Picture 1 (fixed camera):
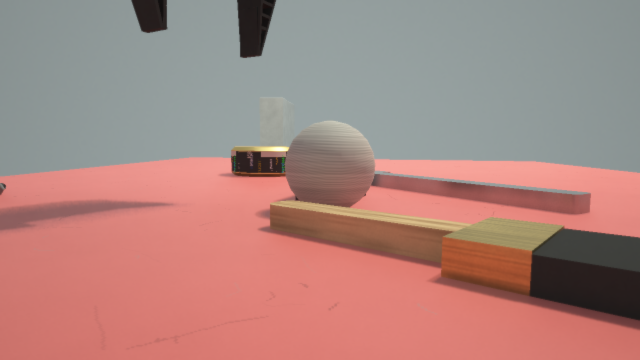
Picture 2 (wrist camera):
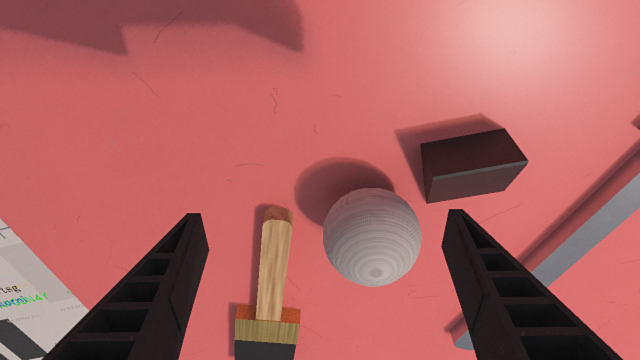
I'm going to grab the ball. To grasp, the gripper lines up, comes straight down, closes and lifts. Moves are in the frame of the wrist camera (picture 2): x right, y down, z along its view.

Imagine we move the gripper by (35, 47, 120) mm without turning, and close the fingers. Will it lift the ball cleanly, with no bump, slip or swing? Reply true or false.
false

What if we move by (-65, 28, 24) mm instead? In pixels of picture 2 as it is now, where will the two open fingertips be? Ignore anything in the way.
(49, 297) and (252, 294)

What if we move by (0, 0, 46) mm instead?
(234, 218) and (412, 216)

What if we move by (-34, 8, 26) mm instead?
(136, 244) and (336, 241)

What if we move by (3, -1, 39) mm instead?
(239, 218) and (425, 215)

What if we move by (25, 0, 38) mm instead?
(291, 220) and (479, 217)

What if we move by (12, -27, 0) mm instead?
(243, 149) and (483, 145)
